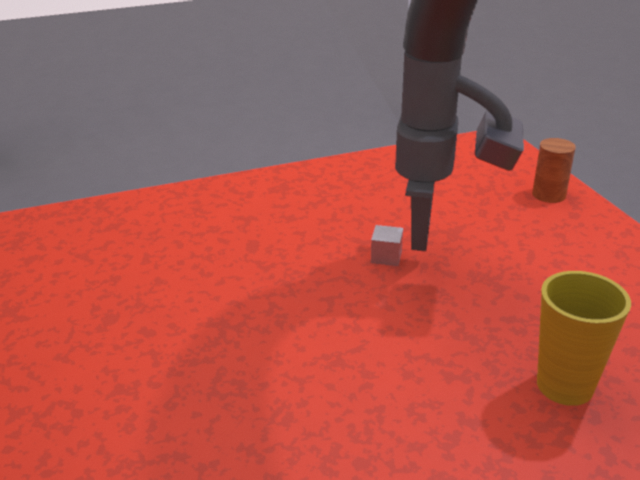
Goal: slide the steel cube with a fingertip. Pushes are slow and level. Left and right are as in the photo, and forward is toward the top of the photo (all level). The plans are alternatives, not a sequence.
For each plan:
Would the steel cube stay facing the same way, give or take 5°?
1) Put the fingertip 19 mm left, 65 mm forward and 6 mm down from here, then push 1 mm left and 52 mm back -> No
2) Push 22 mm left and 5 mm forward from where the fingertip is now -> Yes
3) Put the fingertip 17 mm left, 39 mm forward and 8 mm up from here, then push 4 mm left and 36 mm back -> No
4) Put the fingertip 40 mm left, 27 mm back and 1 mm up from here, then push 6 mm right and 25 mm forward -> Yes
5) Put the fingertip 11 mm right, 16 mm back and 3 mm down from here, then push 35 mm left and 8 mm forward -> No
